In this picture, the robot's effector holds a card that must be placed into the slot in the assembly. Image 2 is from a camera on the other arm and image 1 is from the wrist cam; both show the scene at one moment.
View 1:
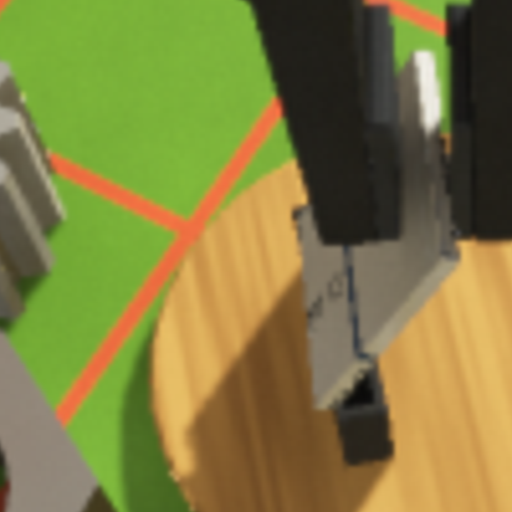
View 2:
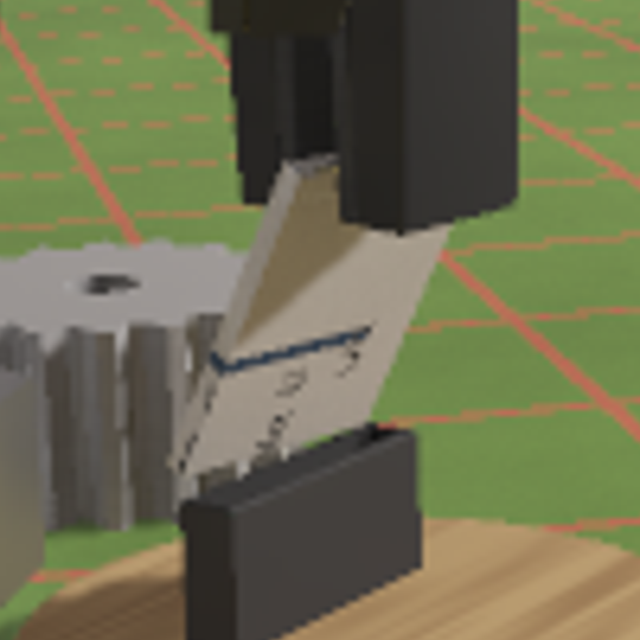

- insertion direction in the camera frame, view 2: [0.06, 0.96, 0.29]
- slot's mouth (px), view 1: (338, 305)
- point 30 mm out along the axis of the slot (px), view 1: (312, 162)
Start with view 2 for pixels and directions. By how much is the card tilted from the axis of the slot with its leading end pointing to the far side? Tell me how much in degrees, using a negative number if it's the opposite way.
19
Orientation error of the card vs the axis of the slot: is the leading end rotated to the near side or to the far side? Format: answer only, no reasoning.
far side
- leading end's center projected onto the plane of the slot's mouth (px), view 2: (269, 462)
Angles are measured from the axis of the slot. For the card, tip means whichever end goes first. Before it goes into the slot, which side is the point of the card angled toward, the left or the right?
It's angled toward the left.
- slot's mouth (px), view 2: (302, 463)
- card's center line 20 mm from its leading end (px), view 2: (342, 265)
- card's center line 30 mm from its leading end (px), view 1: (428, 163)
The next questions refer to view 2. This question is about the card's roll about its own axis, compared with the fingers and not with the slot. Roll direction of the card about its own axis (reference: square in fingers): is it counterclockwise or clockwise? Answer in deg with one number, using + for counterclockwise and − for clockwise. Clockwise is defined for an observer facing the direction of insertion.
7
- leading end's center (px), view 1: (314, 313)
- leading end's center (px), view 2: (268, 444)
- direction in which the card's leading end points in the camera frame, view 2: [-0.28, 0.77, 0.57]
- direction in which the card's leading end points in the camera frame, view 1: [-0.42, 0.39, 0.82]
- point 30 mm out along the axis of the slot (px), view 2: (290, 135)
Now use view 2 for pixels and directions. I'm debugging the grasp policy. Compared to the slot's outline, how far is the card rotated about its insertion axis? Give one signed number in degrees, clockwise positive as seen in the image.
6°
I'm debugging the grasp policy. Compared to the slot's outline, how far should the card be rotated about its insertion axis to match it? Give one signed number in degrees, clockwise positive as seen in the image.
-6°
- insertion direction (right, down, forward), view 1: [0.04, 0.35, 0.94]
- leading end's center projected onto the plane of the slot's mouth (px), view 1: (315, 320)
